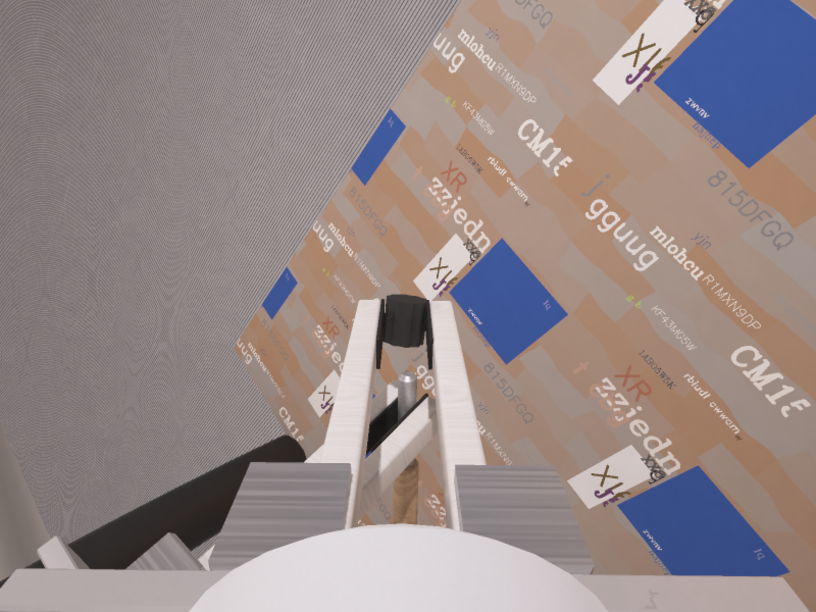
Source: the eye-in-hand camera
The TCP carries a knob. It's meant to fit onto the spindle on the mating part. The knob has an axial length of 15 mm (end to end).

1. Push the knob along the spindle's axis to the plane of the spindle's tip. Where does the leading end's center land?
[402, 370]
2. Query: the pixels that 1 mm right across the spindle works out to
2.9
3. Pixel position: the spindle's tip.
[407, 373]
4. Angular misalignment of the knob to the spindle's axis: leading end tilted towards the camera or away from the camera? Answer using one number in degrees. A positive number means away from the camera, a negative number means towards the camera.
-10.4
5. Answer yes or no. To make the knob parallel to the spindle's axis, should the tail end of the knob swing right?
no
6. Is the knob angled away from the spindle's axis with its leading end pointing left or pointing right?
left
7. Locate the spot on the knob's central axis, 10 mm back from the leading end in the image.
[406, 313]
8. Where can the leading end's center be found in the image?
[402, 341]
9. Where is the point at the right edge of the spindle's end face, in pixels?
[413, 373]
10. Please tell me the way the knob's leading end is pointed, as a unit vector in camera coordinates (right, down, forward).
[-0.12, 0.97, 0.21]
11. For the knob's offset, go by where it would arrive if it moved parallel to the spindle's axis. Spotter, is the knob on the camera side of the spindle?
No
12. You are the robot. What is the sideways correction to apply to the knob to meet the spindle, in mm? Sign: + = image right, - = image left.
+2 mm
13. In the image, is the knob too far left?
Yes
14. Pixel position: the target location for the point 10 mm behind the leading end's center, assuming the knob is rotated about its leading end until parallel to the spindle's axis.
[402, 314]
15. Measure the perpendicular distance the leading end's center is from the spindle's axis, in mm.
3 mm
